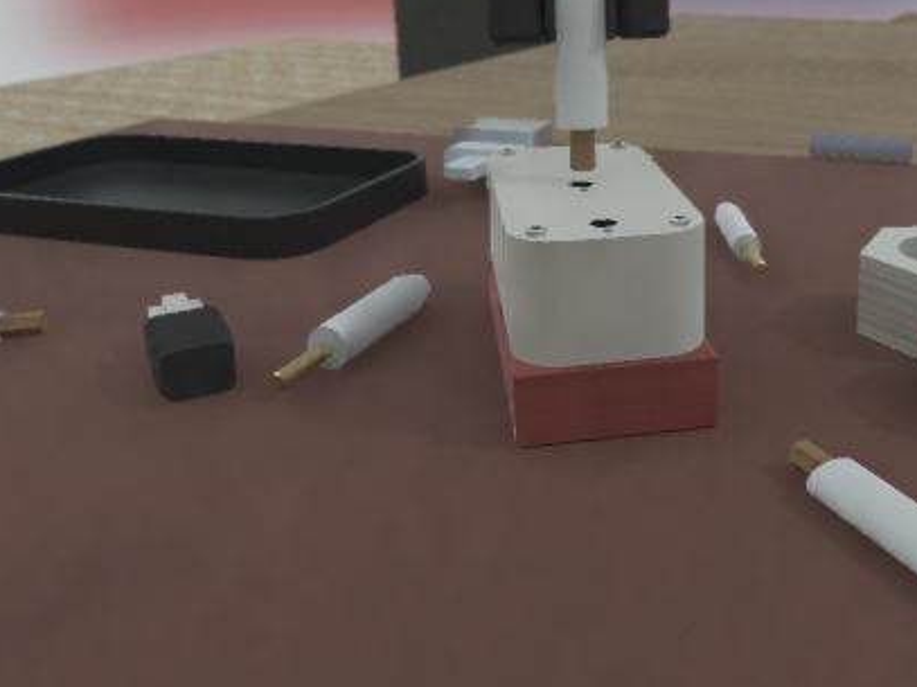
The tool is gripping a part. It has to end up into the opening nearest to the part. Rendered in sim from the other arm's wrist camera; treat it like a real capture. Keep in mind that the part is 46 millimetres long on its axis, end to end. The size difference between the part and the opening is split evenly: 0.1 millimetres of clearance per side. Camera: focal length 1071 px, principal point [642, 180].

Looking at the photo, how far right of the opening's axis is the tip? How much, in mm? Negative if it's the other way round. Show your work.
Tip at [583, 169], opening at [580, 184]
Gap along the axis ≈ 3.0 mm
Pushed straight in, it lands at [583, 182]
Its miss has a component of 2.6 px right
Scale that way ≈ 4.51 px/mm
Offset = 2.6 / 4.51 = 0.6 mm
So: 0.6
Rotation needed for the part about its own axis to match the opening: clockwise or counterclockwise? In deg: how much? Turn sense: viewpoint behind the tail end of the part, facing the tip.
Unclear from this view: somewhere between 12 degrees clockwise and 29 degrees counterclockwise. A closer look or another angle would help.
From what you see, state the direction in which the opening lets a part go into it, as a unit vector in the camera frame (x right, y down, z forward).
[0.01, 0.97, 0.25]
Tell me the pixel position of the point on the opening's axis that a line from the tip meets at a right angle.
[580, 171]
